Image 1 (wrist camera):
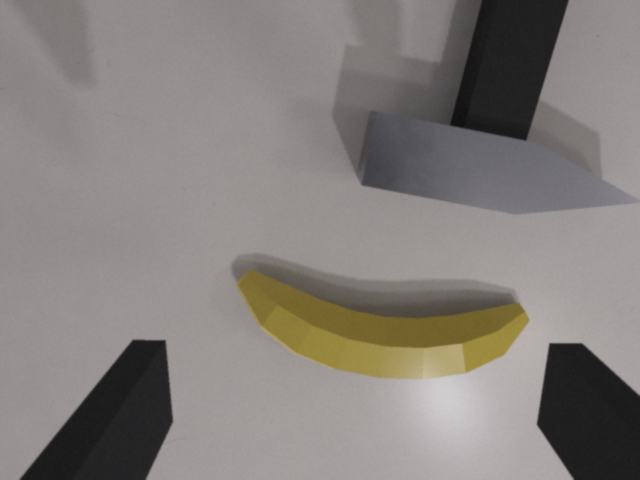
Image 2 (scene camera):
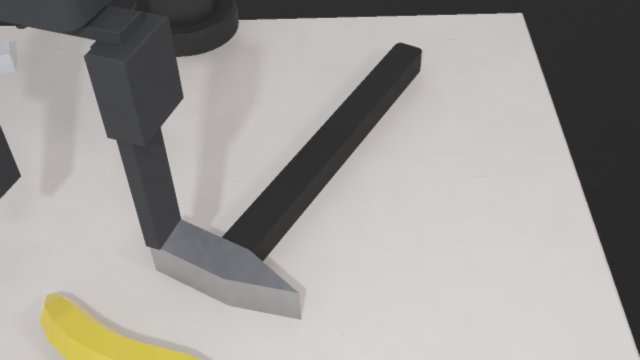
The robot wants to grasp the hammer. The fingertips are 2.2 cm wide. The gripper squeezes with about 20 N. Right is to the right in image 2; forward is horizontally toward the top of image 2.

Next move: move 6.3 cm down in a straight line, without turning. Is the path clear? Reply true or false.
true
